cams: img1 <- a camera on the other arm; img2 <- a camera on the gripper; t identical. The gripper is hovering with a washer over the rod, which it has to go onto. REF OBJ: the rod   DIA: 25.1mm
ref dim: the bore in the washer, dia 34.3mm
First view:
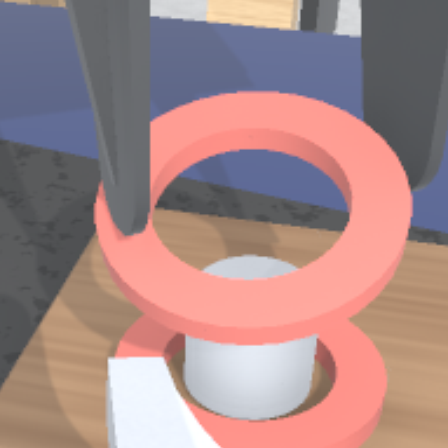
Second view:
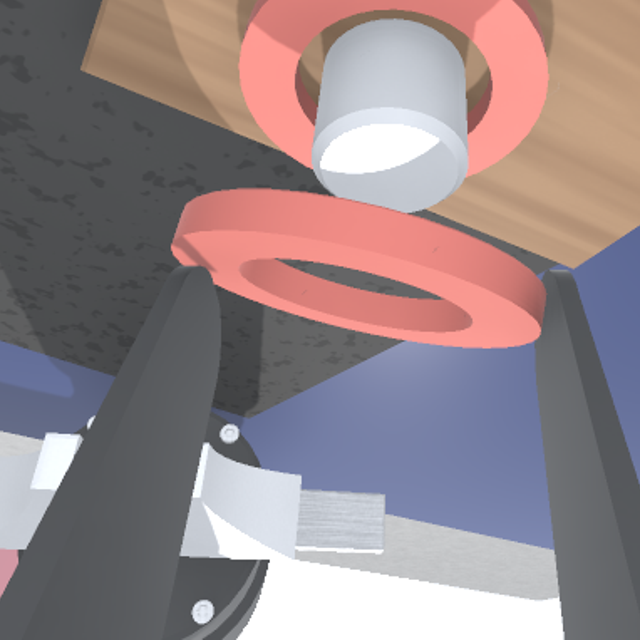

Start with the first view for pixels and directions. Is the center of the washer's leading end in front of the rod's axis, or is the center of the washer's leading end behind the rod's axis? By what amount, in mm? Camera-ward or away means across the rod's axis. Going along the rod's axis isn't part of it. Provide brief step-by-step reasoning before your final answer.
The first view: leading end at (249, 219), rod at (254, 286)
The second view: leading end at (364, 263), rod at (389, 172)
Let g be the gap along the axis, d the offset away from the first view's camera, and s the offset to the right in the first view
s ≈ -2.0 mm
In the first view it looks 11.6 mm out along the axis: 0.83 g + 0.55 d = 11.6
In the second view it looks 13.6 mm out along the axis: 0.76 g - 0.61 d + 0.23 s = 13.6
Solving: g = 16.0 mm, d = -3.1 mm
Final answer: 3.1 mm in front
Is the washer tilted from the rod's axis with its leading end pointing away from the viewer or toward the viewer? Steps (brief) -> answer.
If it were straight, the washer would be seen about 60° from end-on
It's seen about 40° from end-on
Its back end leans 60 - 40 = 20° toward the viewer, so its leading end points away from the viewer
Final answer: Away
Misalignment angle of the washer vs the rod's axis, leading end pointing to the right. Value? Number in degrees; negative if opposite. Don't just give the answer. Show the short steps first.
Leading end at (249, 219)
10 mm back along its center line: (248, 181)
If it were straight, that would be at (253, 168)
The difference has a component of 3.0 px to the left
At about 6.01 px/mm, that's 3.0 / 6.01 = 0.5 mm
Its back end leans asin(0.5 / 10) = 3° that way, so its leading end points to the right
Final answer: 3
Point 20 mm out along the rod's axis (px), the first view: (263, 192)
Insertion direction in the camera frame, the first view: [0.03, 0.81, 0.59]
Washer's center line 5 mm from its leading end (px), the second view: (356, 296)
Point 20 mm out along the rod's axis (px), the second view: (384, 279)
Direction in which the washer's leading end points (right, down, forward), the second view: [0.21, -0.92, 0.33]
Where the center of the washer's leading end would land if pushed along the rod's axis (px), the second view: (370, 180)
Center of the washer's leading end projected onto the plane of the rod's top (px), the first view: (243, 294)
